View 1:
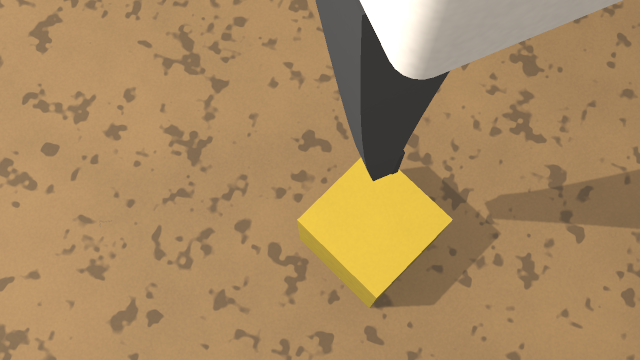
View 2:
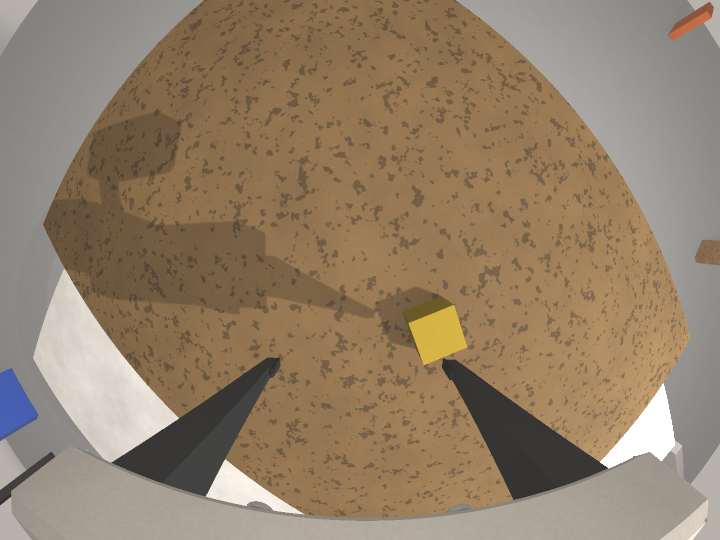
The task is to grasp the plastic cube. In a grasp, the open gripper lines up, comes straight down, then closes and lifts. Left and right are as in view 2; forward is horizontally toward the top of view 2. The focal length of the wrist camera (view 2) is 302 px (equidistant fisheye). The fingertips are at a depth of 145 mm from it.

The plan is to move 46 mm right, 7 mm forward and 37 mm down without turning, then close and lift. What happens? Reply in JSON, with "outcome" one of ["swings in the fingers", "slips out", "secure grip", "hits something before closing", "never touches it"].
{"outcome": "secure grip"}

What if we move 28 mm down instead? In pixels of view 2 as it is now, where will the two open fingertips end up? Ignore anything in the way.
(292, 344) and (430, 345)

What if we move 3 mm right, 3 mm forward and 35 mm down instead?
(298, 336) and (432, 337)

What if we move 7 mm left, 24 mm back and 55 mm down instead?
(293, 362) and (410, 364)

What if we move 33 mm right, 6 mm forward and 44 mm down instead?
(348, 328) and (473, 326)
